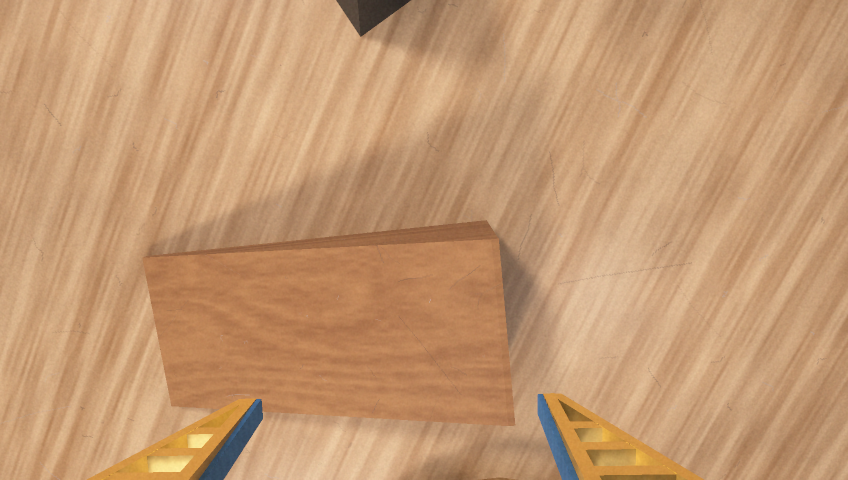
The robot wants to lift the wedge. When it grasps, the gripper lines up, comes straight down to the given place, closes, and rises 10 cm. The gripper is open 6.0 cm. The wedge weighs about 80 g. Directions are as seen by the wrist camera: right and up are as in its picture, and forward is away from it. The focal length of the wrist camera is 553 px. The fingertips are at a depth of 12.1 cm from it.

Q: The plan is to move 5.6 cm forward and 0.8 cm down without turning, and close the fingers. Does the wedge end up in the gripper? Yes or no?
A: No

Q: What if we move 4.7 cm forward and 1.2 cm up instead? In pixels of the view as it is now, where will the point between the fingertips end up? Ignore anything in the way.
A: (406, 320)

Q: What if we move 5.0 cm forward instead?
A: (406, 357)

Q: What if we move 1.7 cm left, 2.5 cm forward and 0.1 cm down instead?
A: (337, 380)
